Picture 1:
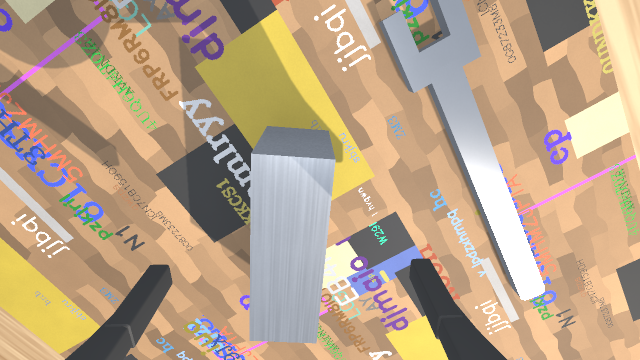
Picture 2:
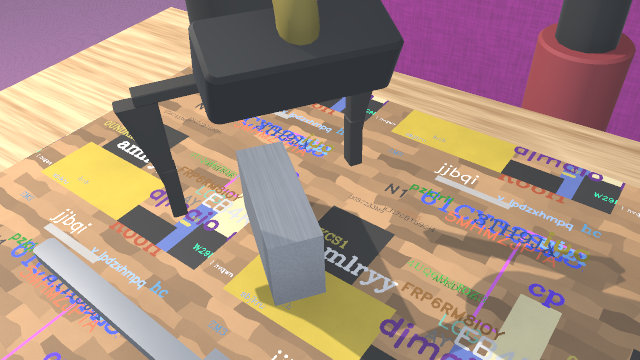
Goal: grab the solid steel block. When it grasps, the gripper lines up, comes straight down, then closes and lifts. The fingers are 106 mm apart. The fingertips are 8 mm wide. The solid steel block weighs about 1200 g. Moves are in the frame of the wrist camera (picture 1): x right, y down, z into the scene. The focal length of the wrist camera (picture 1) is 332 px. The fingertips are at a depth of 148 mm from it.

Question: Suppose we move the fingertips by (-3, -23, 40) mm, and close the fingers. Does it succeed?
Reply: Yes

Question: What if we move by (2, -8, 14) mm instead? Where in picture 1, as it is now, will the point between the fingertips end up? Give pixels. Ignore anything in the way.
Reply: (297, 247)

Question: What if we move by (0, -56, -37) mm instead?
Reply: (282, 133)
